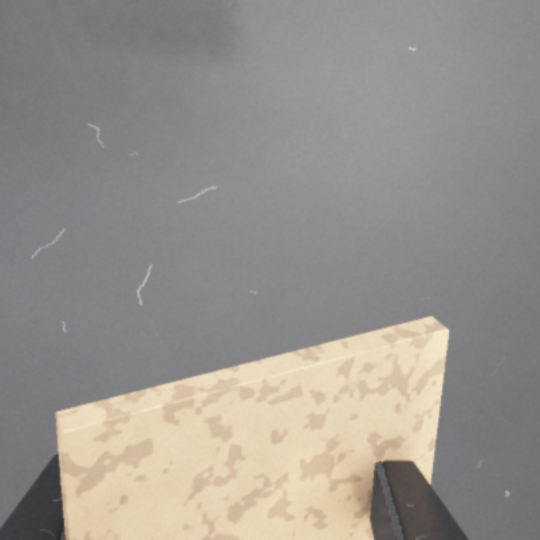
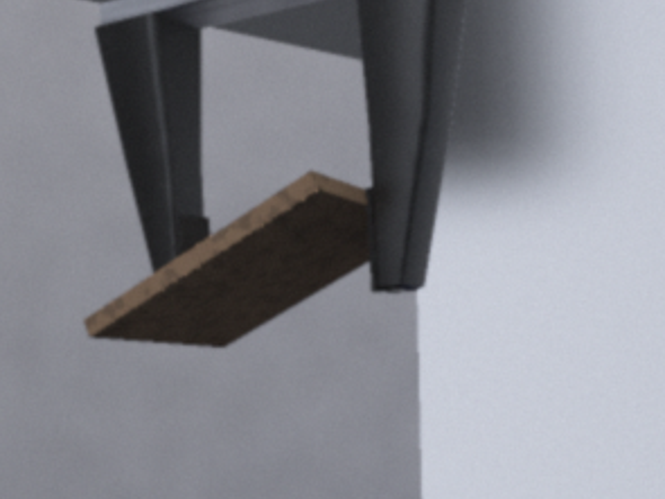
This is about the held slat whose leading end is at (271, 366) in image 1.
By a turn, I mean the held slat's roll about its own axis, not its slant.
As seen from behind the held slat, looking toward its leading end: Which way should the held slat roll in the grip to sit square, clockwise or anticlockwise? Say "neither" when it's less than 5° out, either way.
anticlockwise
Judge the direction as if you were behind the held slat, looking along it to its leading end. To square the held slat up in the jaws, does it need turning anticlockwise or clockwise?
anticlockwise
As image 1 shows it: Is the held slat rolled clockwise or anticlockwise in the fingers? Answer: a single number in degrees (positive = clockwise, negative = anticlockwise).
-24
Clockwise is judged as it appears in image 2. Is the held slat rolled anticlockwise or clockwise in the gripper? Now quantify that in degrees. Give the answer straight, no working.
anticlockwise, 24°
